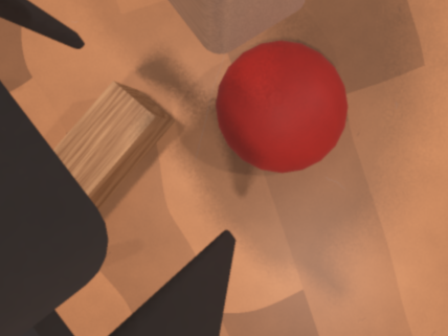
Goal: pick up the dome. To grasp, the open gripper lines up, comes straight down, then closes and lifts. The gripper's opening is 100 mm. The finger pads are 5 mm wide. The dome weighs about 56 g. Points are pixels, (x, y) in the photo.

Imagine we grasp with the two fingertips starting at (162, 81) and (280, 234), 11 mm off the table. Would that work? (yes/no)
no
